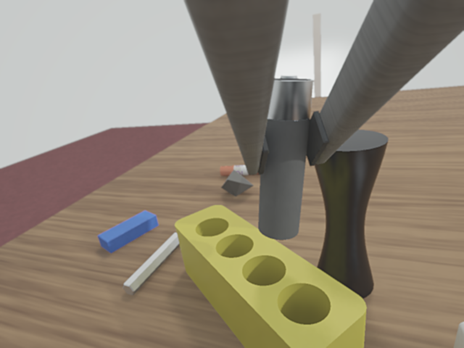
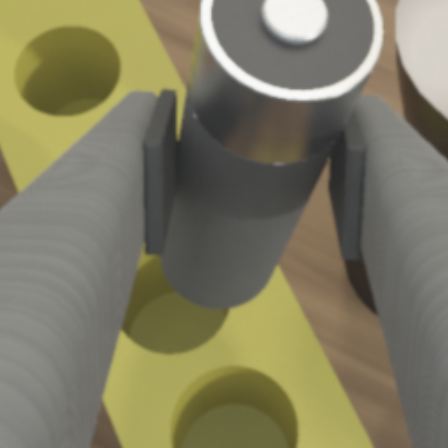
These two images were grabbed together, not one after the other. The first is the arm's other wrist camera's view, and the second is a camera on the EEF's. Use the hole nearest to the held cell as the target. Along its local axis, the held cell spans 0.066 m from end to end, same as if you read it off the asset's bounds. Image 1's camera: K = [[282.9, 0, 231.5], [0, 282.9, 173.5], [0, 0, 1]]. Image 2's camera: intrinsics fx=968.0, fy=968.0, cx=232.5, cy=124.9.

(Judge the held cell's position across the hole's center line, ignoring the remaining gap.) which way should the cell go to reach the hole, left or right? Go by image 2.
left

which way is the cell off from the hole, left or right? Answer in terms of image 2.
right

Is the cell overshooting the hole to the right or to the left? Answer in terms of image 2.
right

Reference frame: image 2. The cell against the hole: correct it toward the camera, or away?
away

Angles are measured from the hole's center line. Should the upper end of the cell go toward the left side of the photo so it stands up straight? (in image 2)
Yes

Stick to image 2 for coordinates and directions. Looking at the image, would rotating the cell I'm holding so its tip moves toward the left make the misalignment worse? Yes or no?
Yes

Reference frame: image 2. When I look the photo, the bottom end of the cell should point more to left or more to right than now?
right
